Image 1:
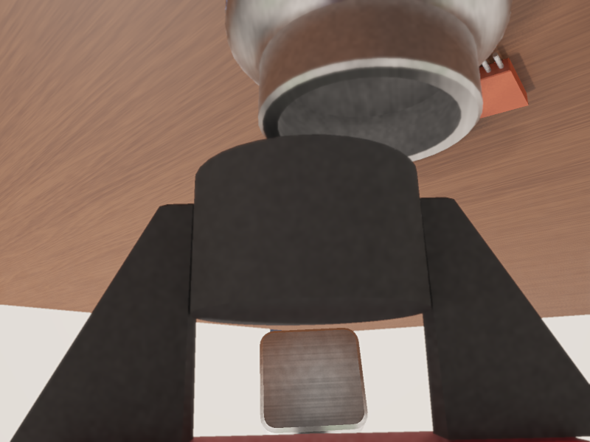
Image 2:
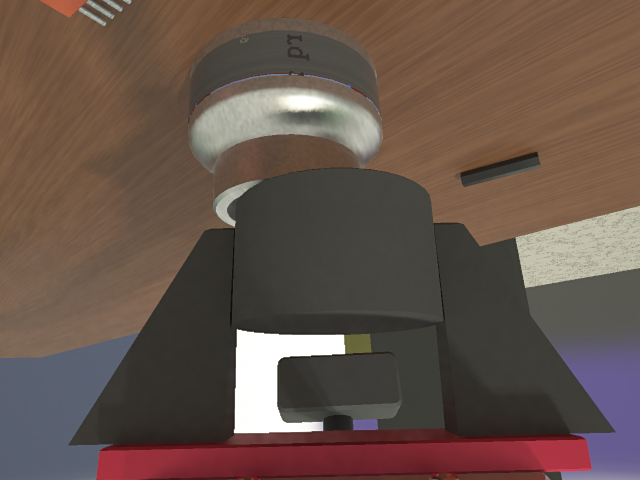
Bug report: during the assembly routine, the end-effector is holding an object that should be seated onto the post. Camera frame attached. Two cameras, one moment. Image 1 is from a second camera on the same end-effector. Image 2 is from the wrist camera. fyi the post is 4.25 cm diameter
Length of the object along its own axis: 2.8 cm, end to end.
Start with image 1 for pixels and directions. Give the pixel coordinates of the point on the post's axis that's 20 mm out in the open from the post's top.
[371, 225]
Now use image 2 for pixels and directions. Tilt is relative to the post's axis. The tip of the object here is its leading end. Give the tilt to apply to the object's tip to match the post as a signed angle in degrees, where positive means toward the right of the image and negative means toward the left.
-2°
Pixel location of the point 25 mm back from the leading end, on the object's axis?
[336, 310]
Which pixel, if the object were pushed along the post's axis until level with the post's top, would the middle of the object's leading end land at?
[331, 188]
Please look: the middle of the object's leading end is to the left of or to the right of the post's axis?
Right
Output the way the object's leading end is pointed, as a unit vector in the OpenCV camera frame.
[-0.02, -0.95, 0.30]
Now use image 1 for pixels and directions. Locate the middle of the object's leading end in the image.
[305, 183]
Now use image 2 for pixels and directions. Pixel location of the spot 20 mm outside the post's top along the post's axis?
[291, 280]
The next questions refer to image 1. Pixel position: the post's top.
[367, 127]
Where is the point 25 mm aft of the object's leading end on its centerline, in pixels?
[309, 297]
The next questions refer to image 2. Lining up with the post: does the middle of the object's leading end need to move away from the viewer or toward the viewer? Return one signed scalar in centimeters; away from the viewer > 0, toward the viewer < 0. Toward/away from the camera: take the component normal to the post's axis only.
+1.49
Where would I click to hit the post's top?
[289, 211]
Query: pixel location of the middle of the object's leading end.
[332, 210]
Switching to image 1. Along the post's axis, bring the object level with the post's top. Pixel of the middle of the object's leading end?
[305, 158]
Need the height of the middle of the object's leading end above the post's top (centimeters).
0.59 cm
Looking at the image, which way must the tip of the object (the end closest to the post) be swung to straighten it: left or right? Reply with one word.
right
